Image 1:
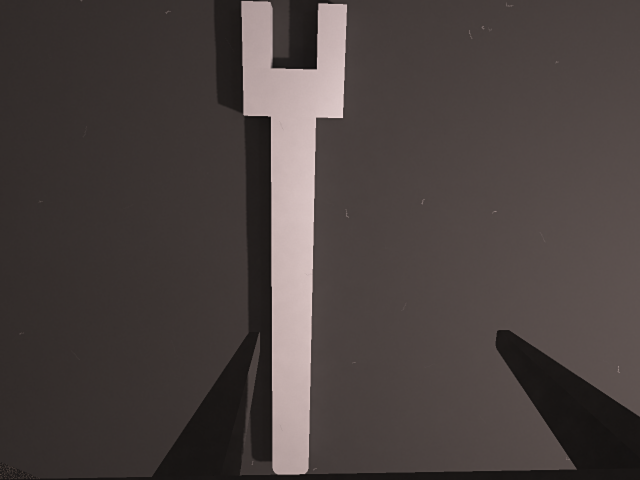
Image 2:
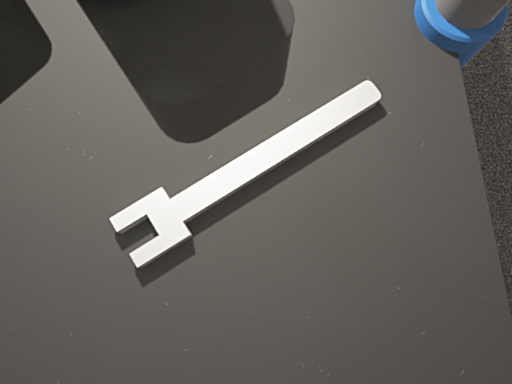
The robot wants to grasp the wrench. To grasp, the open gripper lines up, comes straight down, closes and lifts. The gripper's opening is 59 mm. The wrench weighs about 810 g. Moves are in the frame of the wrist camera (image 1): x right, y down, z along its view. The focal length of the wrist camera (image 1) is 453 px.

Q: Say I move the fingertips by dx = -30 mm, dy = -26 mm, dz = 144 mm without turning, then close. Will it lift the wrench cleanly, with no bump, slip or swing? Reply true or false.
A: true
